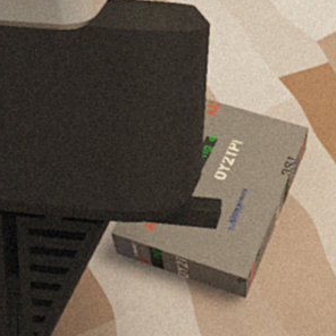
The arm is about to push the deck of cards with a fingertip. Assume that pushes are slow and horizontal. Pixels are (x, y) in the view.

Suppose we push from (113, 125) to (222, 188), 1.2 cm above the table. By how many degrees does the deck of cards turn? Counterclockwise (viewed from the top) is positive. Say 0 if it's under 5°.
0
